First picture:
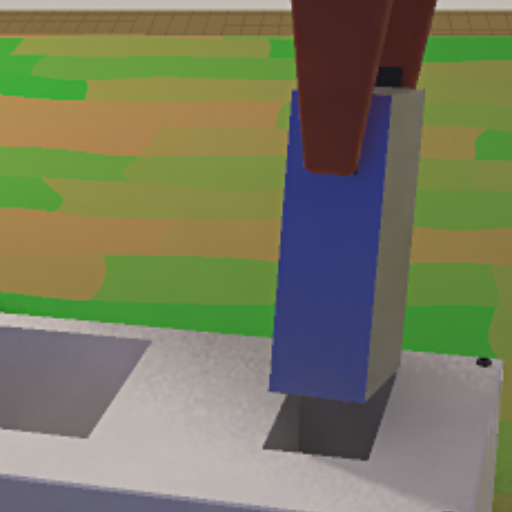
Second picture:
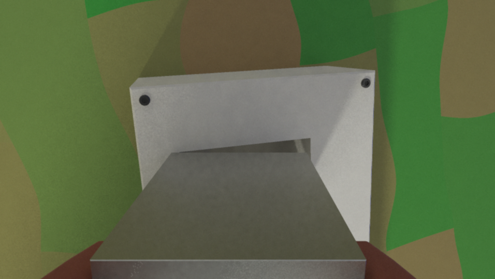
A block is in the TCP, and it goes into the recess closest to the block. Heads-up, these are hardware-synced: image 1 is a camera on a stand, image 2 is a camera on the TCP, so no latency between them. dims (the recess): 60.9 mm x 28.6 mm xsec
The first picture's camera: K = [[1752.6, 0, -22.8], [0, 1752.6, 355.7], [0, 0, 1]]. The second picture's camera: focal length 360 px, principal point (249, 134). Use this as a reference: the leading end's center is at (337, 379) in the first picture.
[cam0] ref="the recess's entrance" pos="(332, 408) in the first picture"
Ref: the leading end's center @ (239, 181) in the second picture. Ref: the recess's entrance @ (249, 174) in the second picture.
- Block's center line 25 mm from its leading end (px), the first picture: (344, 292)
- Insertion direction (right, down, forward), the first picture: [0.04, 0.92, 0.39]
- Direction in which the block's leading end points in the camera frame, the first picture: [-0.04, 0.98, 0.19]
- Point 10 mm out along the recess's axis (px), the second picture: (254, 182)
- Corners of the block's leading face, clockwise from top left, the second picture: (171, 152), (306, 152), (304, 208), (174, 208)
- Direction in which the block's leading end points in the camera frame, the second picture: [0.00, -0.23, 0.97]
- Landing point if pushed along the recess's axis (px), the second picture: (236, 176)
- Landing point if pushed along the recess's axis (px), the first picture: (336, 400)
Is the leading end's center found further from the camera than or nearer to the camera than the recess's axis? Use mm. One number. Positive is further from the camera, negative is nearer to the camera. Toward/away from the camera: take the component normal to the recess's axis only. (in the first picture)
5.9
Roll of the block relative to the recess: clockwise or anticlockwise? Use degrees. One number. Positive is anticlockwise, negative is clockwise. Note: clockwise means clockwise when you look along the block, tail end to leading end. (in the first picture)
-3
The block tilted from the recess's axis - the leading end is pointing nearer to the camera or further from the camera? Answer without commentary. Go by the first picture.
Nearer
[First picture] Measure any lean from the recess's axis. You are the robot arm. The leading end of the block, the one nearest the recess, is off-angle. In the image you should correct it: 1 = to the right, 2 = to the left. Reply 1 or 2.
1
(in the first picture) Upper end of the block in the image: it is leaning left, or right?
right
